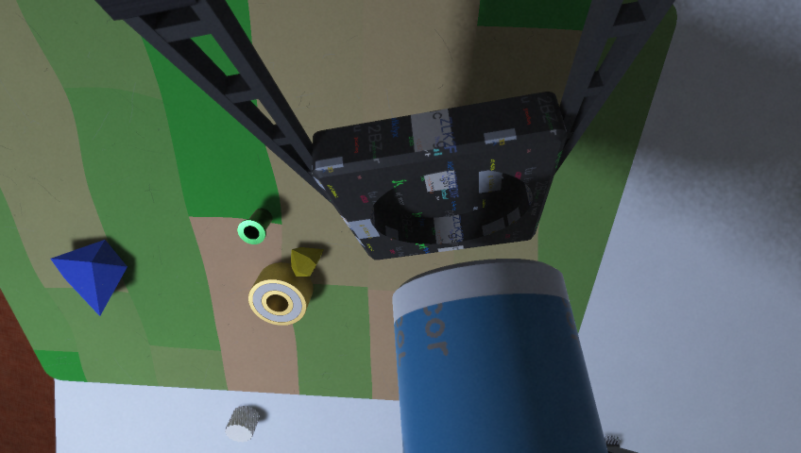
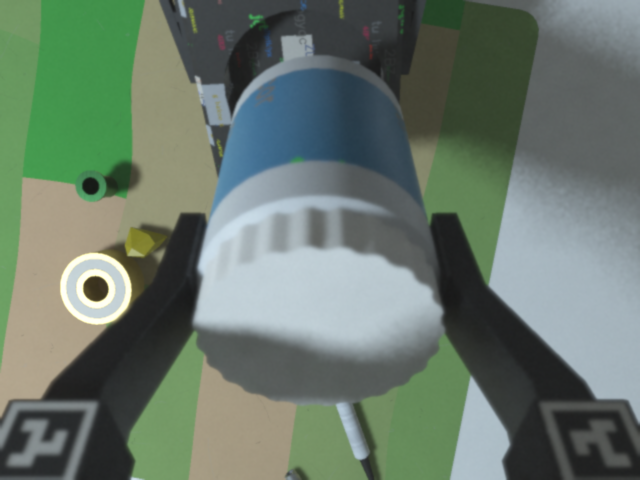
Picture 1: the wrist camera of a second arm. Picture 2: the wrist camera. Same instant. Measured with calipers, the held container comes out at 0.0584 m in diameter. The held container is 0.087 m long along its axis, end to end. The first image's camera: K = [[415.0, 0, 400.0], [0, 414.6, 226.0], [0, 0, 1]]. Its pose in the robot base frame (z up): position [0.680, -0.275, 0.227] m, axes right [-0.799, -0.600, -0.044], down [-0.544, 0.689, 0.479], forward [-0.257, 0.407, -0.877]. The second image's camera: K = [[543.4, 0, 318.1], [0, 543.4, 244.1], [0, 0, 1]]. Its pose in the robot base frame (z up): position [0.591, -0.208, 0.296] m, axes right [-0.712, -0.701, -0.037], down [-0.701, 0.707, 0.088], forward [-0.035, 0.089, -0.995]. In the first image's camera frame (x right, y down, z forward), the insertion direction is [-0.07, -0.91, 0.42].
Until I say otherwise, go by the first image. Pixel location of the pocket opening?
(450, 213)
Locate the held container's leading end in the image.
(474, 286)
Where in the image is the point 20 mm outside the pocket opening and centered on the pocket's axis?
(457, 263)
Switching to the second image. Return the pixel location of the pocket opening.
(304, 91)
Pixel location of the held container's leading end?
(318, 136)
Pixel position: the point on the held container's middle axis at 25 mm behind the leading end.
(318, 178)
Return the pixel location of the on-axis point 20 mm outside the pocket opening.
(303, 117)
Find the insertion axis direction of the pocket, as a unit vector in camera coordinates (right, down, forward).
[0.00, -0.67, 0.74]
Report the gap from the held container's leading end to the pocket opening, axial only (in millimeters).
28.2
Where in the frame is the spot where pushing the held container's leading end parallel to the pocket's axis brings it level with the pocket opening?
(318, 97)
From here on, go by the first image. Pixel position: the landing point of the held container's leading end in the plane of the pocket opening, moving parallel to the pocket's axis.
(463, 214)
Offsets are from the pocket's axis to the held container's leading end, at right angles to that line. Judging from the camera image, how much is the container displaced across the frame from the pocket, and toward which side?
5.0 mm toward the right
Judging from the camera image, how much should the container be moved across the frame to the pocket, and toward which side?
5.0 mm toward the left
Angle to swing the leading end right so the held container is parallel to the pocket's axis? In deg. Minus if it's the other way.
0
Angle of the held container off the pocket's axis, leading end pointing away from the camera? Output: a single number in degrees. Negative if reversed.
0
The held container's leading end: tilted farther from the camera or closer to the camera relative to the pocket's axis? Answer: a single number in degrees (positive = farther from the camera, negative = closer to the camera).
0
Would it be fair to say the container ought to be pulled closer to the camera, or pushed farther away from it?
pulled
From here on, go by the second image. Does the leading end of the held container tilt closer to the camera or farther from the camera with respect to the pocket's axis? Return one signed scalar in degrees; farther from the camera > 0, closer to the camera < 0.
0
